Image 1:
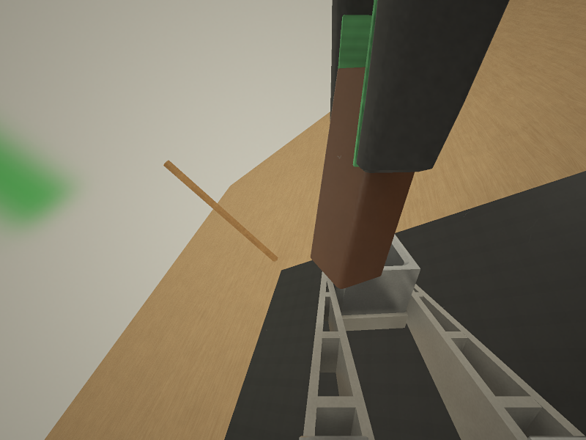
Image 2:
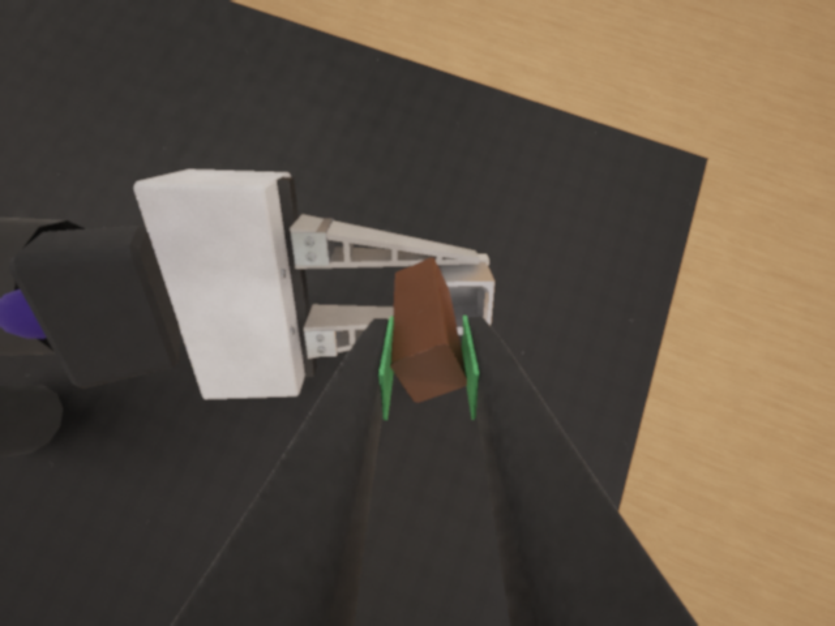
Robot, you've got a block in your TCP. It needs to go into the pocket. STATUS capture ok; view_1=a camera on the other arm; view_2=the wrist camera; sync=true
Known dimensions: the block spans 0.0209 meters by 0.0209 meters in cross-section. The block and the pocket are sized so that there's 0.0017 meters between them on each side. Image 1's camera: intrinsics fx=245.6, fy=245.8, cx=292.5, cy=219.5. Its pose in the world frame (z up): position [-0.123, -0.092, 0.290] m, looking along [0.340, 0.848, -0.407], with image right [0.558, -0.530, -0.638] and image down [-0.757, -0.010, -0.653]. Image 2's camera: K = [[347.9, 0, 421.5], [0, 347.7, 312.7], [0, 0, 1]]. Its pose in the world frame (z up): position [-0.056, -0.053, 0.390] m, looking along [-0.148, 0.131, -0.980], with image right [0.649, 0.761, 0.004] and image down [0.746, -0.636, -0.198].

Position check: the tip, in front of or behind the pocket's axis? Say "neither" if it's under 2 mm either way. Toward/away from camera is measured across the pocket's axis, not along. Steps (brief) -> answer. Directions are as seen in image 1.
Image 1: tip at (344, 265), pocket at (372, 247)
Image 2: tip at (422, 282), pocket at (462, 309)
Let g be the gap along the axis, d the offset away from image 1's camera, and s the offset to the right in image 1
s ≈ -9.9 mm
In image 1 it looks -9.5 mm out along the axis: 0.82 g + 0.57 d + 0.03 s = -9.5
In image 2 it looks -16.4 mm across the axis (right is positive): 0.82 d - 0.57 s = -16.4
Solving: g = 7.5 mm, d = -26.9 mm
Answer: in front

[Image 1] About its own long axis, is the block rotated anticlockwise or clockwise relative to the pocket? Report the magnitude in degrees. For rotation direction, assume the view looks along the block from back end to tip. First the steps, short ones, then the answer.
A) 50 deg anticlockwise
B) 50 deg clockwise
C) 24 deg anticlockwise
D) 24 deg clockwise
Across its tip, its midline runs from (329, 251) to (362, 282)
Matched to the pocket, that would run from (338, 250) to (352, 284)
So it's rolled about 24° anticlockwise
Answer: C

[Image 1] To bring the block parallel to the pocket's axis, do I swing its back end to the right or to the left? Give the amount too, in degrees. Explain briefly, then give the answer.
Tip at (344, 265)
30 mm back along its center line: (361, 194)
If it were straight, that would be at (355, 196)
The difference has a component of 5.4 px to the right
At about 3.08 px/mm, that's 5.4 / 3.08 = 1.8 mm
Its back end leans asin(1.8 / 30) = 3° that way, so its tip points to the left
Answer: 3 deg left

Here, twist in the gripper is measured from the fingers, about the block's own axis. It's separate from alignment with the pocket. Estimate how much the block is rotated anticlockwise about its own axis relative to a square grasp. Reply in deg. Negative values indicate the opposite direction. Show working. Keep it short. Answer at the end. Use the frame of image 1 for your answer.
Across its tip, its midline runs from (329, 251) to (362, 282)
Square in the fingers, that would run from (338, 250) to (352, 284)
So it's rolled about 23° anticlockwise
Answer: 23

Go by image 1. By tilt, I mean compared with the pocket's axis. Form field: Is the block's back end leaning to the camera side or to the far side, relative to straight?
The back end leans 4° to the far side.

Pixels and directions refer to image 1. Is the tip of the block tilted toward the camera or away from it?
toward

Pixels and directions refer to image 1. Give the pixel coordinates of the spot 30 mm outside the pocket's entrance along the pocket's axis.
(384, 190)

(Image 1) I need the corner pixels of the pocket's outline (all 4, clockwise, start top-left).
(341, 233), (386, 232), (408, 262), (354, 264)

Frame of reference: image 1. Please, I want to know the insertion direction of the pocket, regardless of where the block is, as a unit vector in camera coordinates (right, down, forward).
[-0.01, 0.86, 0.51]

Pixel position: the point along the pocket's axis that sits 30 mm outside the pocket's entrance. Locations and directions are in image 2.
(468, 340)

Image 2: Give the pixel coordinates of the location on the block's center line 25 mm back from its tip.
(424, 309)

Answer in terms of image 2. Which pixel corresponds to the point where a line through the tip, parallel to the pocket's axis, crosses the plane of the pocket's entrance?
(422, 276)

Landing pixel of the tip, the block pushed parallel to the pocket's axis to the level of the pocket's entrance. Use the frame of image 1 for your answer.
(342, 279)
